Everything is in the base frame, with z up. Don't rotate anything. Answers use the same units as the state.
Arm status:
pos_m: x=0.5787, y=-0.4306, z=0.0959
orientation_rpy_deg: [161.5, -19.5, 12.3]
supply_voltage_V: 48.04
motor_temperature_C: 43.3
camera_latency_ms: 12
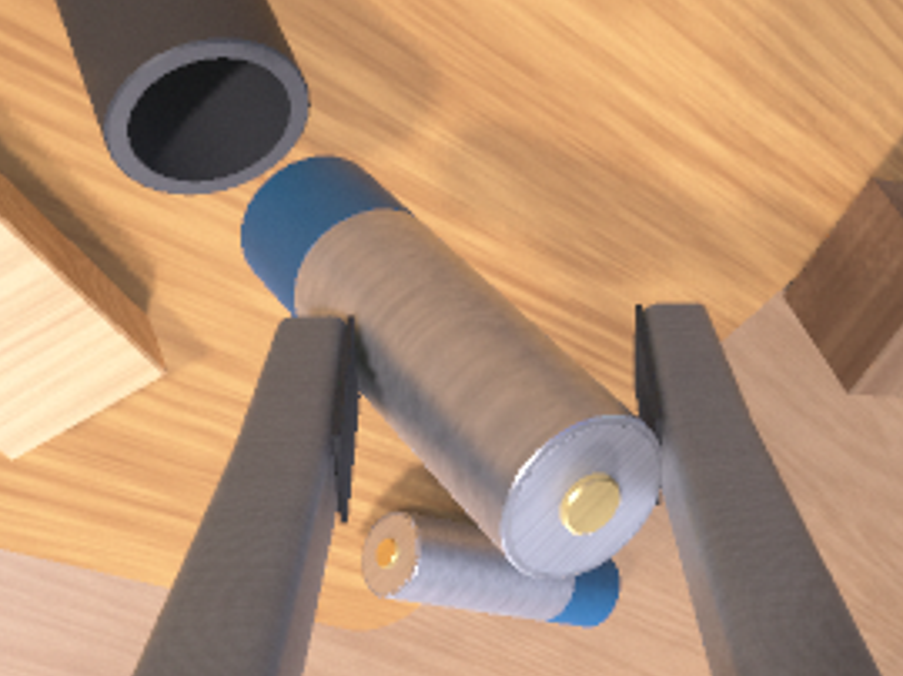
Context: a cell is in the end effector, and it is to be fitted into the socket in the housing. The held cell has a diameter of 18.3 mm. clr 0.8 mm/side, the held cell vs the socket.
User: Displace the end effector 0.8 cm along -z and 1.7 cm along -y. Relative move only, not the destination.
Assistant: x=0.0000, y=-0.0170, z=-0.0080
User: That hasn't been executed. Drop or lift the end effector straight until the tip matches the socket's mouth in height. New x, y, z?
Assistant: x=0.5787, y=-0.4306, z=0.0793
